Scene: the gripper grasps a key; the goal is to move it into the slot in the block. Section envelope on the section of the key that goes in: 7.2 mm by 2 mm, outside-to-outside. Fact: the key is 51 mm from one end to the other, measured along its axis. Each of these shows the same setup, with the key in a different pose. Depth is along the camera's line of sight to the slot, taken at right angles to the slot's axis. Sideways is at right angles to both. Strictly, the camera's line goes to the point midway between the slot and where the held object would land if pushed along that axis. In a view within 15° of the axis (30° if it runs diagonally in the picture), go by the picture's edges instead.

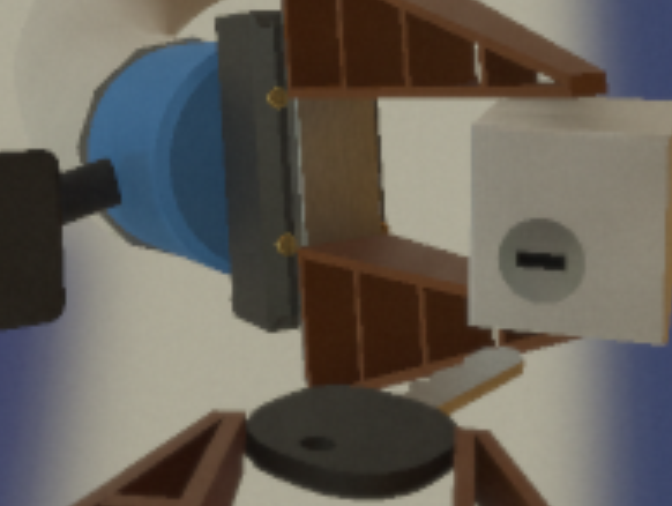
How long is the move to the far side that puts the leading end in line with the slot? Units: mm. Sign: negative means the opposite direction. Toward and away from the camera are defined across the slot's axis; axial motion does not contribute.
-12.0

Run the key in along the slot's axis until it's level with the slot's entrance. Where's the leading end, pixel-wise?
(520, 335)

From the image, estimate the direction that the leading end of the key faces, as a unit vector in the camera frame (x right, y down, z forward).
[0.55, 0.00, 0.84]

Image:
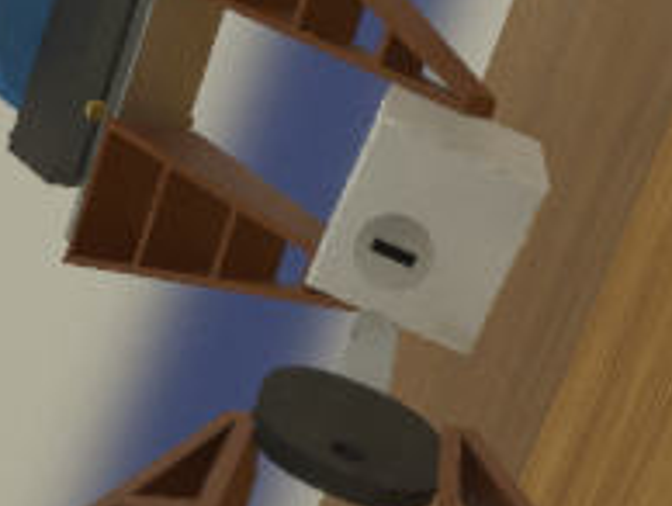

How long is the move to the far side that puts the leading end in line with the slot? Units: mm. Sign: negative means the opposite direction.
-4.7

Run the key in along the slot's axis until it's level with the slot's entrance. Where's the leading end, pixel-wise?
(383, 278)

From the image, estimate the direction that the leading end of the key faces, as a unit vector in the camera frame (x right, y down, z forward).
[0.05, -0.10, 0.99]
